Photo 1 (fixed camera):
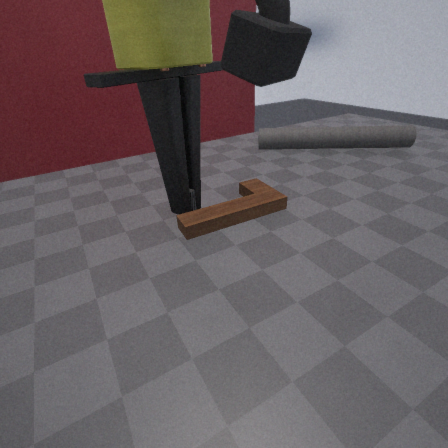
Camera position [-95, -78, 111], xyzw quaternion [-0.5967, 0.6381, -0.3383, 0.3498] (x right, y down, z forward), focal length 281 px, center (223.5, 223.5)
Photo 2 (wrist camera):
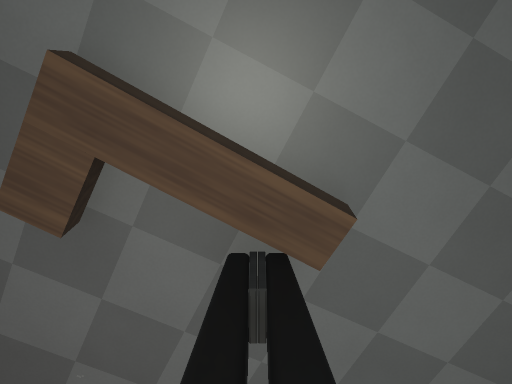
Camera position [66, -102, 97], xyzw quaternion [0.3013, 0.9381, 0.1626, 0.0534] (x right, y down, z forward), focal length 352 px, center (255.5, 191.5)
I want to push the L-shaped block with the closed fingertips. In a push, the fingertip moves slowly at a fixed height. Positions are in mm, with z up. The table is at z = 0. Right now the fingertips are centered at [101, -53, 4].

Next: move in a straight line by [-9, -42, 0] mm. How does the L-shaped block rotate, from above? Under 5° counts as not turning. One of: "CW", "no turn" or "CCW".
CCW

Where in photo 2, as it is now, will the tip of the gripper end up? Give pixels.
[193, 147]

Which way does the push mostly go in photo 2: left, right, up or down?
up

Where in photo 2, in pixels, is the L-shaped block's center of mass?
[166, 169]
